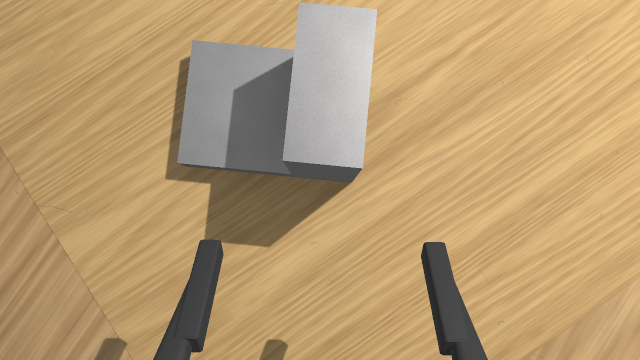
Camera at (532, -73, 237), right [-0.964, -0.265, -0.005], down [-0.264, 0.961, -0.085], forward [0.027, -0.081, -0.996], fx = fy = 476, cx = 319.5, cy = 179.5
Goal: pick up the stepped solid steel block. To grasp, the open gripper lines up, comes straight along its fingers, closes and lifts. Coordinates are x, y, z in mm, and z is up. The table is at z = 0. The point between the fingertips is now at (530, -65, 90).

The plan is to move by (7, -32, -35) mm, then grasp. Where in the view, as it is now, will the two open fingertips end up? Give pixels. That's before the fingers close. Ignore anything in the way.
(248, 157) and (406, 158)

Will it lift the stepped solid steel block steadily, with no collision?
No.

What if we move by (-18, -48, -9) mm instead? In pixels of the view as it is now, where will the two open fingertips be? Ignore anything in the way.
(319, 119) and (504, 121)

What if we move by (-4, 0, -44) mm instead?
(255, 243) and (408, 245)

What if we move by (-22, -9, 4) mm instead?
(299, 240) and (504, 242)

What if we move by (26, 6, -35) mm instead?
(172, 238) and (333, 239)
